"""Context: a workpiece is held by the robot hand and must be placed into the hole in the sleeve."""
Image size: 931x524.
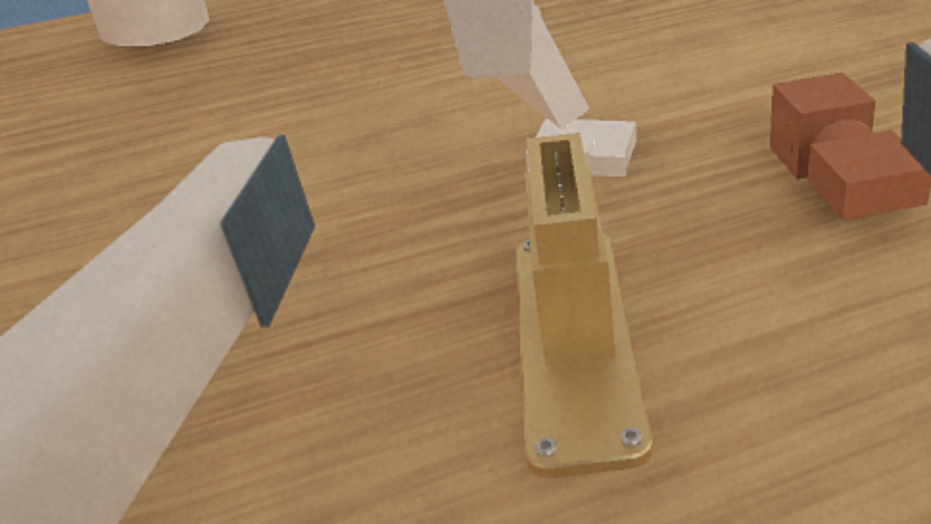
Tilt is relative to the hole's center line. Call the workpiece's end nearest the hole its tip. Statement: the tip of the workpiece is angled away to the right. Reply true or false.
true
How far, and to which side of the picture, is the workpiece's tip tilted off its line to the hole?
20° to the right
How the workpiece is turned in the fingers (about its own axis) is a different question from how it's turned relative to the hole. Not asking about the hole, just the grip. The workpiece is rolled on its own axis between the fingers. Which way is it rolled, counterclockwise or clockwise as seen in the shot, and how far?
Counterclockwise, 22°
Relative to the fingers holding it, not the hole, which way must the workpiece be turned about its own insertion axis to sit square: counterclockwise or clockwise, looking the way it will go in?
Clockwise
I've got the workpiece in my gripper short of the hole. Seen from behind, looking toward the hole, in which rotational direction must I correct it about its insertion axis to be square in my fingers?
Clockwise
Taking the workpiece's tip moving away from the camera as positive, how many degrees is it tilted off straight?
4°
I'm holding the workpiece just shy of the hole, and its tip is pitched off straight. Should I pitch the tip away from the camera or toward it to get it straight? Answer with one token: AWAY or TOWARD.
TOWARD
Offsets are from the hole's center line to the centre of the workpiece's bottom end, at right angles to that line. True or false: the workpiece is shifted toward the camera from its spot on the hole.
True
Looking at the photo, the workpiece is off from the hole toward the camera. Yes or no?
Yes
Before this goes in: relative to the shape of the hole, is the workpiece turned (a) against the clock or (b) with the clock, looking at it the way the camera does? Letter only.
a
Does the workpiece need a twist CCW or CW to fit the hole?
It needs a 22° twist CW.
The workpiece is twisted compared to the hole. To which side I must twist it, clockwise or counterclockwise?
Clockwise
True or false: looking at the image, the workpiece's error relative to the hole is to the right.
False
